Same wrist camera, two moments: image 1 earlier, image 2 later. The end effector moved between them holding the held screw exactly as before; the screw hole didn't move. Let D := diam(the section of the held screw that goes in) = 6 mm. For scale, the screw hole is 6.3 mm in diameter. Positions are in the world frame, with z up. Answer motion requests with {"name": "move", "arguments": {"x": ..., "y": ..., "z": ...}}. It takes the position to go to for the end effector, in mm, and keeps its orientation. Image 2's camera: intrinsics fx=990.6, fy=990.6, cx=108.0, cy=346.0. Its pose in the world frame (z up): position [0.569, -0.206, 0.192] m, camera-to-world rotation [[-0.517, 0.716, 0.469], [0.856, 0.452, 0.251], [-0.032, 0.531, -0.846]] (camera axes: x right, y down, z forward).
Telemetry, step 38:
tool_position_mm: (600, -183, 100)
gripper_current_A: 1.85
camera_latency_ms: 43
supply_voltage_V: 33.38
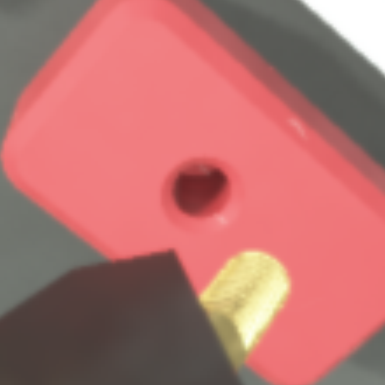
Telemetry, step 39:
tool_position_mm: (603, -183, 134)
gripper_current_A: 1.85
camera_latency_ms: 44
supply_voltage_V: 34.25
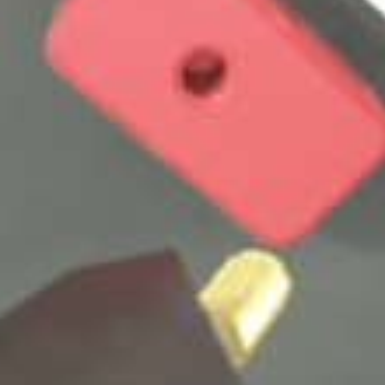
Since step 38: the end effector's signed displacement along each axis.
(3, 0, 34)

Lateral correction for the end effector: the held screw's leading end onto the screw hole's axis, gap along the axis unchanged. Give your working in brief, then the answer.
Now at (603, -183, 134)
Move by (0, -2, 0)
x: 603 + 0 = 603
y: -183 - 2 = -185
z: 134 + 0 = 134
=> {"name": "move", "arguments": {"x": 603, "y": -185, "z": 134}}

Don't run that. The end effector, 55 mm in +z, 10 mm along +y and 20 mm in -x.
{"name": "move", "arguments": {"x": 583, "y": -173, "z": 189}}
